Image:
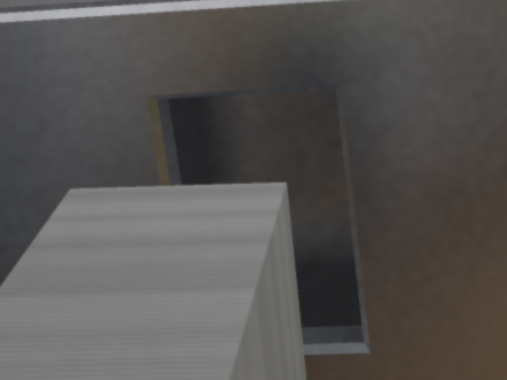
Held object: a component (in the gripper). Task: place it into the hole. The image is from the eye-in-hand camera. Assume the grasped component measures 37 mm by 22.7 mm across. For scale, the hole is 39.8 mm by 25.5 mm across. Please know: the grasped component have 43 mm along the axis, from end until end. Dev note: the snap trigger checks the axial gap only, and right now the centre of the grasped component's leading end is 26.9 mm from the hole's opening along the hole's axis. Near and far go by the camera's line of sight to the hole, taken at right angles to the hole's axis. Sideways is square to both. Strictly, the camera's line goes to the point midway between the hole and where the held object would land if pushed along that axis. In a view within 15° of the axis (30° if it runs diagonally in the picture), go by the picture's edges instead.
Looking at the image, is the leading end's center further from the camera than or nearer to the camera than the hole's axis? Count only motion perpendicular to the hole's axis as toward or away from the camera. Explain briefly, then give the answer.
Leading end at (199, 331), hole at (261, 227)
Gap along the axis ≈ 26.9 mm
Pushed straight in, it lands at (259, 205)
Its miss has a component of 19.3 px nearer to the camera
Scale that way ≈ 6.3 px/mm
Offset = 19.3 / 6.3 = 3.1 mm
Answer: Nearer

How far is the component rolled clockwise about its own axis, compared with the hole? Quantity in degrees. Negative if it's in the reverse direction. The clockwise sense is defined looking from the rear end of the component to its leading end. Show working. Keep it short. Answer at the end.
Across its leading end, its midline runs from (97, 333) to (301, 328)
Matched to the hole, that would run from (98, 337) to (300, 324)
So it's rolled about 3° clockwise
Answer: 3

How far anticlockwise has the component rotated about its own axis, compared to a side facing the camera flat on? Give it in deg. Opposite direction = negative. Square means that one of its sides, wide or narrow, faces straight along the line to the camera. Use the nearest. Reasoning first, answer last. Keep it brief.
Across its leading end, its midline runs from (97, 333) to (301, 328)
Square to the camera, that would run from (99, 300) to (296, 360)
So it's rolled about 23° anticlockwise
Answer: 23

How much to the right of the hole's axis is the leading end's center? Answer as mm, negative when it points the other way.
-1.5

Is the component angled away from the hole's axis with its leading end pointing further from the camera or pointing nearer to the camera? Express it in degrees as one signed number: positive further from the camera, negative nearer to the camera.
-4

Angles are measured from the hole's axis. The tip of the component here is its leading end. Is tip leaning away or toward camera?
toward
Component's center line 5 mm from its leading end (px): (186, 366)
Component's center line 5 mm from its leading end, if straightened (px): (183, 362)
